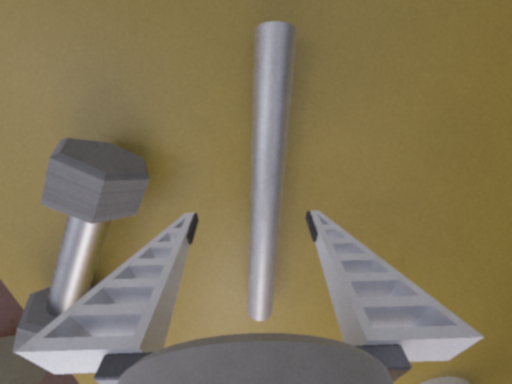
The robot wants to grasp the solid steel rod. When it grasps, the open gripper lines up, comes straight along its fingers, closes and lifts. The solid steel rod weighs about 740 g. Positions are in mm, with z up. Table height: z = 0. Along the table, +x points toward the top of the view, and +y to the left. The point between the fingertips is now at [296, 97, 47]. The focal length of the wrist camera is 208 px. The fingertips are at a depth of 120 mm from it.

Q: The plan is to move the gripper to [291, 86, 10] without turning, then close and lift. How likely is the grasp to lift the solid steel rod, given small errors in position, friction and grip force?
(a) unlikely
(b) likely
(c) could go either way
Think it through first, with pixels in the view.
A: Open fingertips: [224, 199] and [306, 197]
Their height above the table: 10 mm
Way in: clear.
The fingers overlap it by 15 mm from their tips.
Width at the pads: 23 mm
Once gripped, the pads press on it head-on.
Weight: about 740 g
Center of mass: [265, 202]
The pads can hold that.
Answer: b

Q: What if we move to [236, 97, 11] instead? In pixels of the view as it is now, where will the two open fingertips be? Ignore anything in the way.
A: [215, 260] and [289, 259]

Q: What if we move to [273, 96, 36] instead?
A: [206, 239] and [300, 237]
